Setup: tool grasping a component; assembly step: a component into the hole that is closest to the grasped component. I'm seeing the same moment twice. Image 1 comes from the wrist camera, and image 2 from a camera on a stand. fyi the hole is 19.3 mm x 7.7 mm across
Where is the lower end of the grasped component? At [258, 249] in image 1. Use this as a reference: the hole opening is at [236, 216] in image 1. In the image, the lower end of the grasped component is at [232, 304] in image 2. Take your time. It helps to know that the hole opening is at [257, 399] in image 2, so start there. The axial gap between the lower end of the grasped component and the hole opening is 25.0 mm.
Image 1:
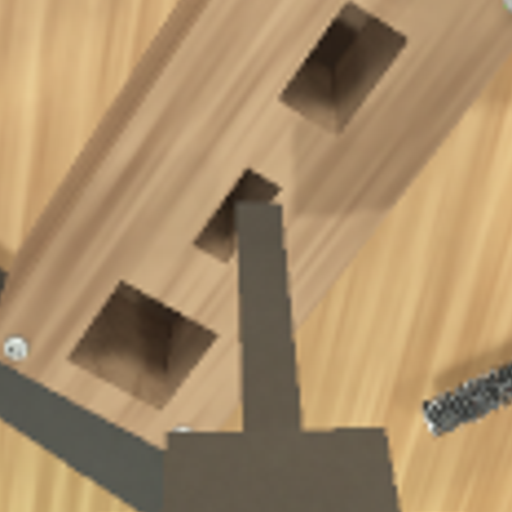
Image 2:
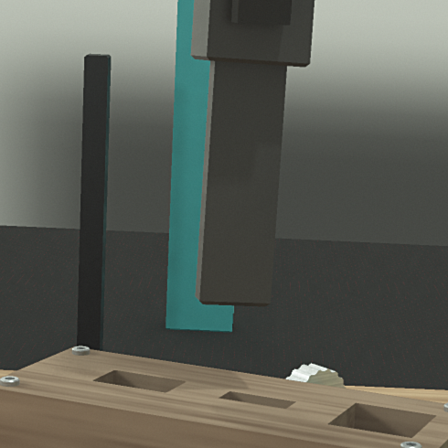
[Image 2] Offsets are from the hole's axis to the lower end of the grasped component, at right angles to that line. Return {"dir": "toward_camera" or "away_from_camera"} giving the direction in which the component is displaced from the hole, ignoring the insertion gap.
{"dir": "away_from_camera"}

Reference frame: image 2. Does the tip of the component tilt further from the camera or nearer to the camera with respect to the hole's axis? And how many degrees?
Nearer, 3°

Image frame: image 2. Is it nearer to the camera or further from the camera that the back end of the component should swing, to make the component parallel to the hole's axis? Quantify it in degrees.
Nearer, 3°

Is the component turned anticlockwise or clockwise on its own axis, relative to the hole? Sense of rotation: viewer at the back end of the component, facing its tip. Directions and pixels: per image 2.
Anticlockwise

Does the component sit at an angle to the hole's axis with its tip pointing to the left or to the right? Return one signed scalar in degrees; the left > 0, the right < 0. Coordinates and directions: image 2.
1
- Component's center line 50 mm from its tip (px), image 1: [271, 440]
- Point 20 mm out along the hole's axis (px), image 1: [233, 270]
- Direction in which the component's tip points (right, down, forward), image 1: [-0.05, -0.42, 0.90]
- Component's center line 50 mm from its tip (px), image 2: [245, 115]
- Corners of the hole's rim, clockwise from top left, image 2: [218, 398], [229, 391], [296, 401], [285, 408]
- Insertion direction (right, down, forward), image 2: [-0.05, 0.98, 0.17]
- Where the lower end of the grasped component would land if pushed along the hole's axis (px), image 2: [228, 395]
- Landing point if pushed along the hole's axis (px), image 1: [261, 182]
